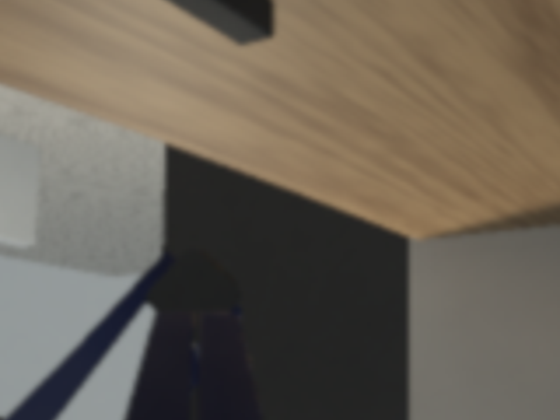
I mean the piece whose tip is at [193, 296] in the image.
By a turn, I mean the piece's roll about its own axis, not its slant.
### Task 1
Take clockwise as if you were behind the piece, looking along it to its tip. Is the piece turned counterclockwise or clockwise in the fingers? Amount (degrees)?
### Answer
counterclockwise, 5°
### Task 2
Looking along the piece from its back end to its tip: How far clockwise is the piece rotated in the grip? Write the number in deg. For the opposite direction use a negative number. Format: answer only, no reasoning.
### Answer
-5
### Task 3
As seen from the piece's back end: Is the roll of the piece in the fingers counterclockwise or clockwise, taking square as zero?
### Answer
counterclockwise
